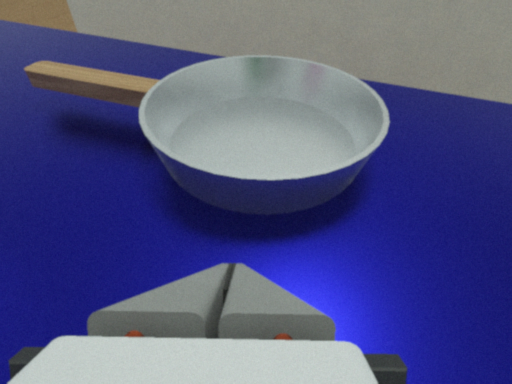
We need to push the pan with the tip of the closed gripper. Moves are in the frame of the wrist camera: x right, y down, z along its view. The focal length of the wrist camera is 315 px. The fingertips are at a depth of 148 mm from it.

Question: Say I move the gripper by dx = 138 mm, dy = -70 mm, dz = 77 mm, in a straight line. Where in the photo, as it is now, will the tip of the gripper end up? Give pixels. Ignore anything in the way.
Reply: (433, 145)

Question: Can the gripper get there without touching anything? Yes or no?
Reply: Yes

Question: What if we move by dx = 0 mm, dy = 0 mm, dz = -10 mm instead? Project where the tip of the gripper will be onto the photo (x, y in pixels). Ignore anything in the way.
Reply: (230, 275)
